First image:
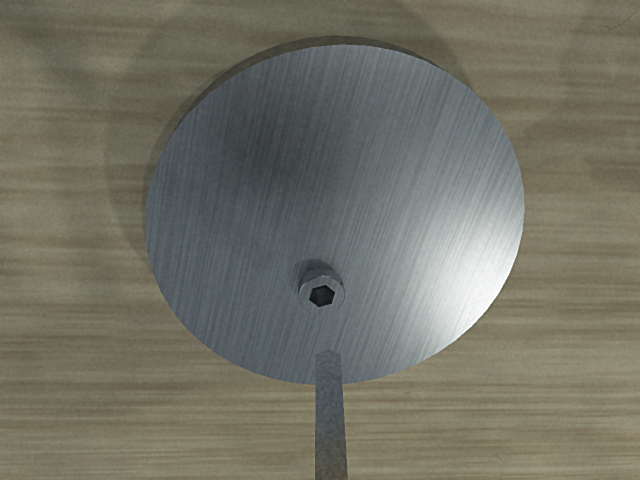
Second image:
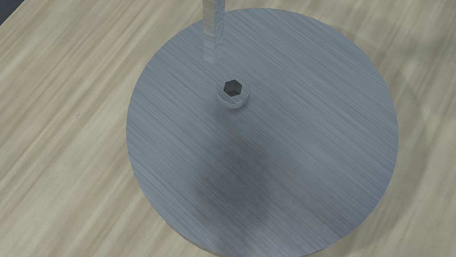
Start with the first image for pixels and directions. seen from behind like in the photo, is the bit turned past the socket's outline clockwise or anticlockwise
anticlockwise
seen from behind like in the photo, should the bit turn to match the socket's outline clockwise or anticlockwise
clockwise
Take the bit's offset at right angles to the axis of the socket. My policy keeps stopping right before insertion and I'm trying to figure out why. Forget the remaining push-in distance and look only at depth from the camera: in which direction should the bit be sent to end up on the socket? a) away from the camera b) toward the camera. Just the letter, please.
b
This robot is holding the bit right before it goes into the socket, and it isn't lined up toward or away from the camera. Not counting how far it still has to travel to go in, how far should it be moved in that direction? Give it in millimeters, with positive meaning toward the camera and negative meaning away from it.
+10.1 mm
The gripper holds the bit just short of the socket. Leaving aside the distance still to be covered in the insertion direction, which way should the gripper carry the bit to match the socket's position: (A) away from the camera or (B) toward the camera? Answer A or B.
B
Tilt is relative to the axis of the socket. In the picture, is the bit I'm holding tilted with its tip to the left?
No
